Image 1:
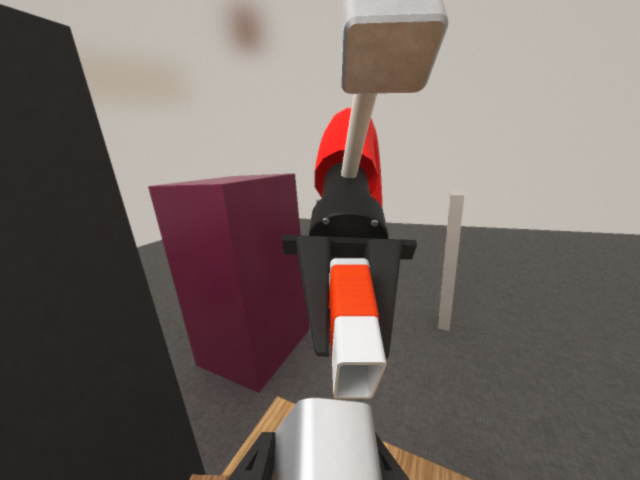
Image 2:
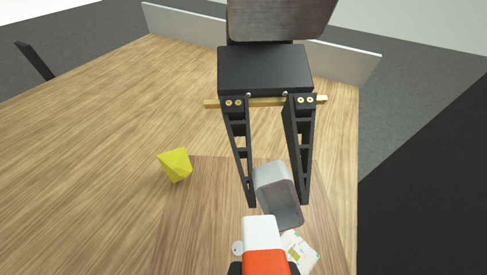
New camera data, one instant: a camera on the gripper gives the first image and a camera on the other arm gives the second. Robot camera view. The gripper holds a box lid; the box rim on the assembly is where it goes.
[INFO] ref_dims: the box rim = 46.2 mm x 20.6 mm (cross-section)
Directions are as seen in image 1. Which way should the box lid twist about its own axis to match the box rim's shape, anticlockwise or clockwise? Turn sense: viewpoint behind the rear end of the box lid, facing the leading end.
anticlockwise
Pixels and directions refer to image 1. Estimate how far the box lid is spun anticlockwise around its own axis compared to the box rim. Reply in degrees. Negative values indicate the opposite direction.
-18
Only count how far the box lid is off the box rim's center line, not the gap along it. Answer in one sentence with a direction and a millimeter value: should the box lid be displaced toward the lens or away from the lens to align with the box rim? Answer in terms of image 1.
It should be displaced 10.0 mm away from the lens.
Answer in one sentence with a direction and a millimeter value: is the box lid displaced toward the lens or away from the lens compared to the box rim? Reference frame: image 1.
It is displaced 10.0 mm toward the lens.
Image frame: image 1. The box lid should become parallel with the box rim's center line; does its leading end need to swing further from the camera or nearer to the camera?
nearer
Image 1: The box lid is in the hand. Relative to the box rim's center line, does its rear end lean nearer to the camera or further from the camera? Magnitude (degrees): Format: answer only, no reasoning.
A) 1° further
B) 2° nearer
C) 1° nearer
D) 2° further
B
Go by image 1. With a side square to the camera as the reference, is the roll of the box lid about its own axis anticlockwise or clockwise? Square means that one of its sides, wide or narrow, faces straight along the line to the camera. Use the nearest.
clockwise
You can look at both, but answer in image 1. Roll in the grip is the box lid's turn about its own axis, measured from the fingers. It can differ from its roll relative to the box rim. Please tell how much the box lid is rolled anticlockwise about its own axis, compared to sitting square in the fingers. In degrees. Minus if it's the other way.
-18
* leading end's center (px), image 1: (316, 423)
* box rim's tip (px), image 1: (356, 382)
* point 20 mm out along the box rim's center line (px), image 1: (362, 435)
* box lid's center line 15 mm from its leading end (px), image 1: (316, 473)
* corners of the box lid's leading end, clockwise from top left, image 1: (301, 395), (377, 403), (326, 441), (269, 437)
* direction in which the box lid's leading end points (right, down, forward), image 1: [-0.02, -0.65, 0.76]
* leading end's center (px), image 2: (281, 208)
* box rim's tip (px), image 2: (258, 240)
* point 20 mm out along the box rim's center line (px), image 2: (254, 215)
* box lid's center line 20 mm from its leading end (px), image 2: (275, 188)
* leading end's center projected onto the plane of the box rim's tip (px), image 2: (287, 229)
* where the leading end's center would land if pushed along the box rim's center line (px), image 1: (316, 375)
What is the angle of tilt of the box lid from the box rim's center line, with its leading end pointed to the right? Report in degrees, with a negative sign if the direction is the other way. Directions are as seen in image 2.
1
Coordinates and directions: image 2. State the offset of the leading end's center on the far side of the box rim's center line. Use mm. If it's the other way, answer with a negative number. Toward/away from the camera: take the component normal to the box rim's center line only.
-5.2
